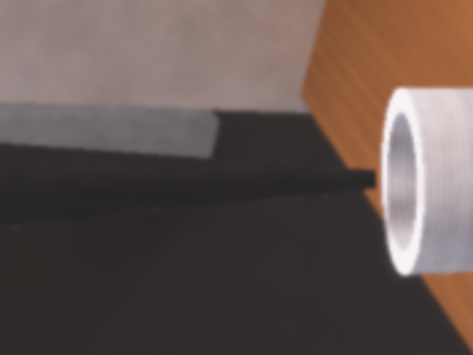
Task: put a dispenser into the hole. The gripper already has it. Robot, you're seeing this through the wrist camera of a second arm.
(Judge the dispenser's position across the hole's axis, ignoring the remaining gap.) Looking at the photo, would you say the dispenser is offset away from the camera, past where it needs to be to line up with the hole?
Yes
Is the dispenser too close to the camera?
No.
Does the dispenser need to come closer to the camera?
Yes.
